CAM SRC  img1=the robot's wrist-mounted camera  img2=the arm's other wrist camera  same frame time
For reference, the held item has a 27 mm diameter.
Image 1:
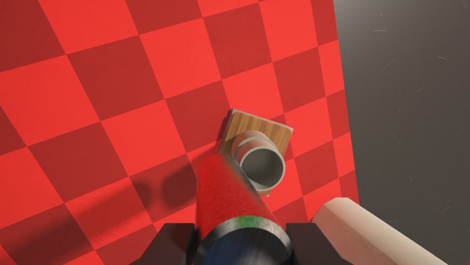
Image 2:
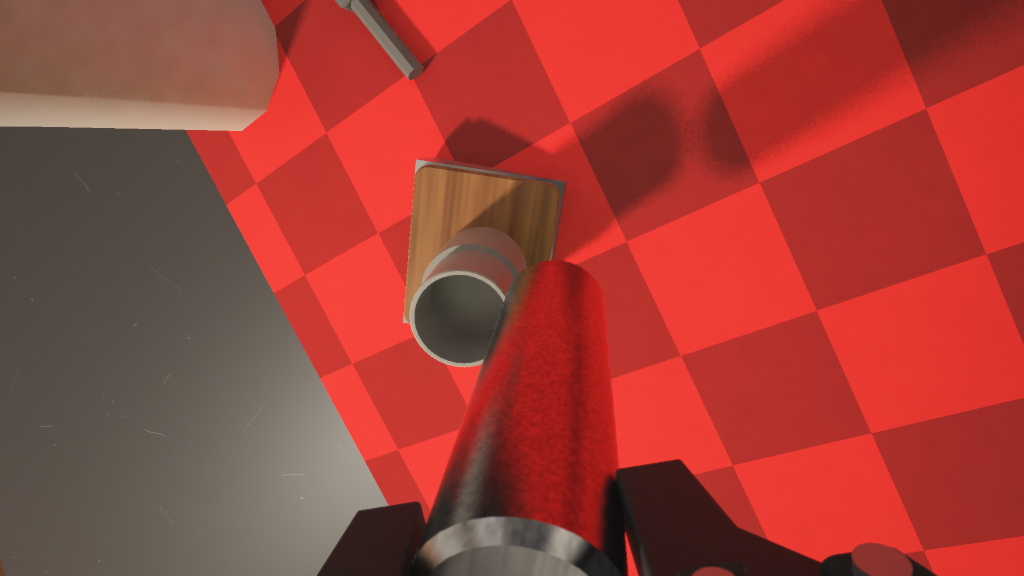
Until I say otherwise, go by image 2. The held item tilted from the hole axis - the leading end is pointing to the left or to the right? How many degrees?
3 degrees right

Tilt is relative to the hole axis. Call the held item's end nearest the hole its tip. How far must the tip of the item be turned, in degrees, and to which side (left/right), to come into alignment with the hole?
3 degrees, left

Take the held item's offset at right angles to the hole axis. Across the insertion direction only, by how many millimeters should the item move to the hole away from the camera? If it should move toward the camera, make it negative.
+11.6 mm

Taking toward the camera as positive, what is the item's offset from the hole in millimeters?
11.6 mm

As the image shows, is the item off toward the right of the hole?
Yes

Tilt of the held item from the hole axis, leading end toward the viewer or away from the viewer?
toward

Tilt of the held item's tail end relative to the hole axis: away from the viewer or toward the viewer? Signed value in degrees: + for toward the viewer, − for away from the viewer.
-6

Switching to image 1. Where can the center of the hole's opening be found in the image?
[262, 169]

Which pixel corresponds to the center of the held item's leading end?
[219, 174]

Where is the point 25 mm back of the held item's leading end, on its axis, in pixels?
[223, 187]

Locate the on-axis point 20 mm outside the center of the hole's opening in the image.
[268, 181]

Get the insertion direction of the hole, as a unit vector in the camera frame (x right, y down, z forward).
[-0.07, -0.16, 0.98]

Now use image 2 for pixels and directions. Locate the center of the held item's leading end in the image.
[555, 303]

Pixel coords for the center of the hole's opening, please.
[461, 320]

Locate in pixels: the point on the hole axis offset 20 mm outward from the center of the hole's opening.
[448, 349]

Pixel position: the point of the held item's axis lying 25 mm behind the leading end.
[549, 348]

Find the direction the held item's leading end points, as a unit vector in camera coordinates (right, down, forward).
[0.12, -0.38, 0.92]

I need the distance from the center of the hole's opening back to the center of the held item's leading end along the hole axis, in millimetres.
2.6

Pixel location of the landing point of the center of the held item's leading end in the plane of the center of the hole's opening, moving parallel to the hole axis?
[554, 300]

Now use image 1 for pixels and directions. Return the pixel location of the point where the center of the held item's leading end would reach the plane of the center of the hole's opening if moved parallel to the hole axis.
[219, 172]
